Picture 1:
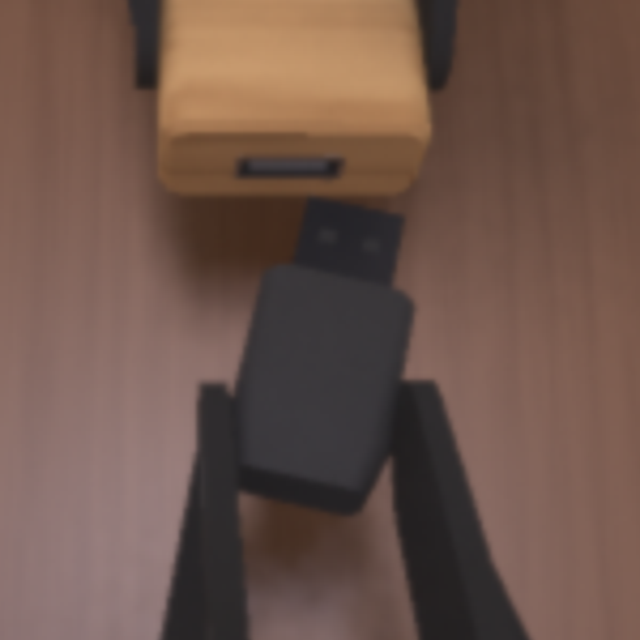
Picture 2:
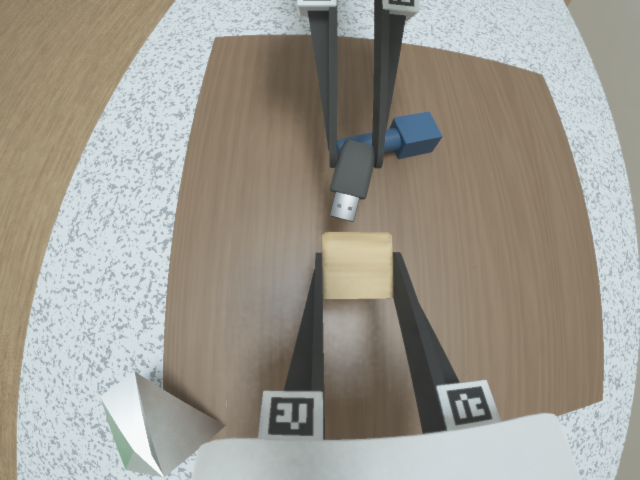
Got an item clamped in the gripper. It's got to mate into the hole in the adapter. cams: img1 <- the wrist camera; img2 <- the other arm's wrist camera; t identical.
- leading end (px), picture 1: (354, 214)
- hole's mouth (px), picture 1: (289, 168)
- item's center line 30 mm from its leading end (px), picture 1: (309, 426)
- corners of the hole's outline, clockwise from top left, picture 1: (241, 158), (340, 159), (335, 177), (238, 176)
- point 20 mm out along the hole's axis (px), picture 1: (296, 317)
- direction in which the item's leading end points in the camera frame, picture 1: [0.24, -0.82, 0.52]
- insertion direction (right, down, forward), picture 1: [-0.01, -0.94, 0.35]
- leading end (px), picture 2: (341, 219)
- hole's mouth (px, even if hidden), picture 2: (356, 235)
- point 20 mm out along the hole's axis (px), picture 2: (355, 196)
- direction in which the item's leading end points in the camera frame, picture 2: [-0.25, 0.97, 0.02]
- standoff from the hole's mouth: 7.7 mm
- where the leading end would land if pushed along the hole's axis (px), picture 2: (341, 234)
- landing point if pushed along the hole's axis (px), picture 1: (350, 158)

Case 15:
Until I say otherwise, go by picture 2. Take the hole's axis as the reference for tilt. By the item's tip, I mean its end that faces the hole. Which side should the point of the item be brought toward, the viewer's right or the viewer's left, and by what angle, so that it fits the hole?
The viewer's right, 15.3°

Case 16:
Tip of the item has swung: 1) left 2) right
1

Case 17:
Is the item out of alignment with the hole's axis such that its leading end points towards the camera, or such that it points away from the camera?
away

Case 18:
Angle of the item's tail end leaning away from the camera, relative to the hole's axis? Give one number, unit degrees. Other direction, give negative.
-10.0

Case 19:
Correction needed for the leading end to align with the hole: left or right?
right

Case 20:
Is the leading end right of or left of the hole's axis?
left

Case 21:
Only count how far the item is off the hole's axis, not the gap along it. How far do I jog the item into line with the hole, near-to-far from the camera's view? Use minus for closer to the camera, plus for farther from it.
+3.3 mm

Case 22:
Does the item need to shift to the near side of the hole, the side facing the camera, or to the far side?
far

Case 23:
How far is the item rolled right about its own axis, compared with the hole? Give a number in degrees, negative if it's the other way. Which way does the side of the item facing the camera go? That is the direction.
0.0
